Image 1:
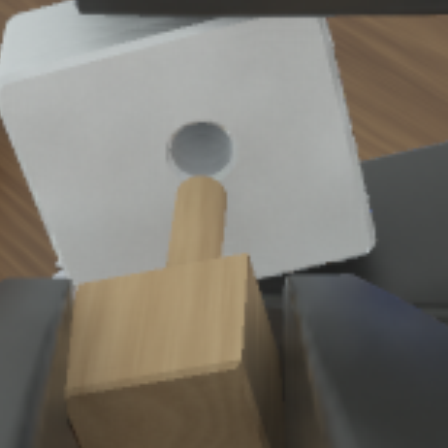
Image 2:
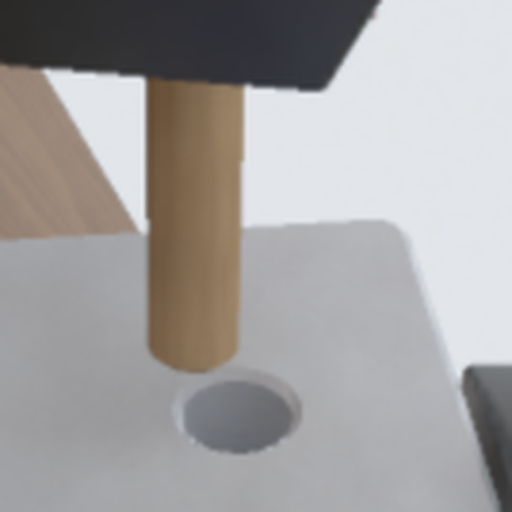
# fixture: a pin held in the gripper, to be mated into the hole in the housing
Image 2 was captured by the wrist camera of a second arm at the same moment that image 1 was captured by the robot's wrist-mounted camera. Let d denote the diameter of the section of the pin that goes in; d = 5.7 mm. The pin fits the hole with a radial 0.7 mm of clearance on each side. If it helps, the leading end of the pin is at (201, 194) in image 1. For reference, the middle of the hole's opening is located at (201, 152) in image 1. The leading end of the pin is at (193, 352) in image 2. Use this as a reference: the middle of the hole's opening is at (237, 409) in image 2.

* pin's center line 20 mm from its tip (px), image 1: (189, 302)
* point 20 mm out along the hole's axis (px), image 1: (206, 253)
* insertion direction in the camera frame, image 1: [-0.01, -0.61, 0.80]
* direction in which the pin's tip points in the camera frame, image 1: [0.07, -0.61, 0.79]
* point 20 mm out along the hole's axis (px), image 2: (244, 139)
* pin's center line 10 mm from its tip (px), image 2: (194, 211)
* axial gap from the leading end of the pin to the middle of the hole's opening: 4.2 mm
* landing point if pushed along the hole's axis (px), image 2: (192, 403)
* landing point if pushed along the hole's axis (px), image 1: (201, 175)

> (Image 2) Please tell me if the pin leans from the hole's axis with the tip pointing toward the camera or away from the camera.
toward

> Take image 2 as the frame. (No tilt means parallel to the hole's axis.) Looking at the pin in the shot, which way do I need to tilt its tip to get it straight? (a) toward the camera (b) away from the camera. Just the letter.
b

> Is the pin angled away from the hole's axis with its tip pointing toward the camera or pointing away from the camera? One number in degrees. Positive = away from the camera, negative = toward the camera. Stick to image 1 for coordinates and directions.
-1

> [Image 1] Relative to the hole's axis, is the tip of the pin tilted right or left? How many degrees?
5° right

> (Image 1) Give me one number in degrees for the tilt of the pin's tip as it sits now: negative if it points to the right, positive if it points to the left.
-5°
